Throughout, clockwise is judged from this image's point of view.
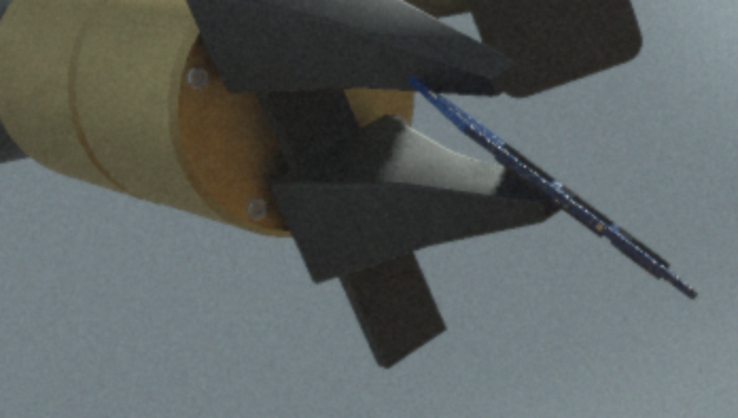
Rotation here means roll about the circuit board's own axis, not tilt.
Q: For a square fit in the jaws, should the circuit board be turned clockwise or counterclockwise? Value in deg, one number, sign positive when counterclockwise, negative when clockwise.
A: -30
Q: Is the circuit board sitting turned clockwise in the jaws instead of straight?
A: No
